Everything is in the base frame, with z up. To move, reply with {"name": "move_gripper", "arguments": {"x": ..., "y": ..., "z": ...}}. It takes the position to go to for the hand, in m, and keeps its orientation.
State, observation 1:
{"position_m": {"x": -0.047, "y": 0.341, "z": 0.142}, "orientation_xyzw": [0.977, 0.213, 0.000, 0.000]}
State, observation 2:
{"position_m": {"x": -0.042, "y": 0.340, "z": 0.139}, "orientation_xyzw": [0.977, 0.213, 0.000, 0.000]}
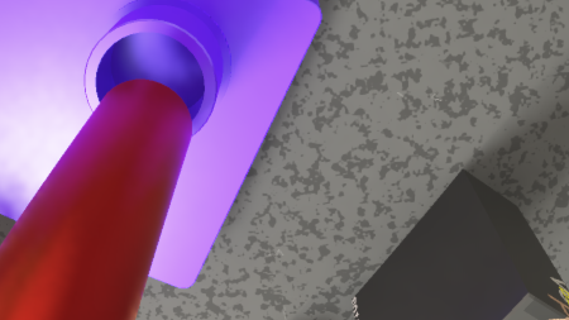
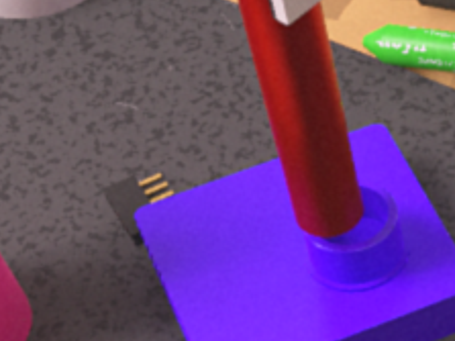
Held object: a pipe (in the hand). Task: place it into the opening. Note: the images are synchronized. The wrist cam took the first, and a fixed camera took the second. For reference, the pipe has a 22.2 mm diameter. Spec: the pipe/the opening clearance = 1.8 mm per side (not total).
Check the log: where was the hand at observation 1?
{"x": -0.047, "y": 0.341, "z": 0.142}
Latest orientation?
[0.977, 0.213, 0.000, 0.000]
